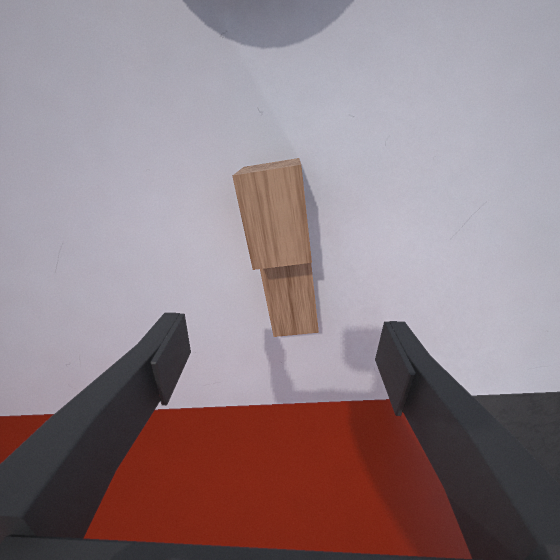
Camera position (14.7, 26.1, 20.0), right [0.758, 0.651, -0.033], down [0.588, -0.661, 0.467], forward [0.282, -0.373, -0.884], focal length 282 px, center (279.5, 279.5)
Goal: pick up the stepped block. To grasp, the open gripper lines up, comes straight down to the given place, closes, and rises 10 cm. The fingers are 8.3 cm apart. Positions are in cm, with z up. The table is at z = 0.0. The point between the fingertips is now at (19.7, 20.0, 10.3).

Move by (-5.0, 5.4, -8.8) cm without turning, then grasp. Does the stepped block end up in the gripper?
No.
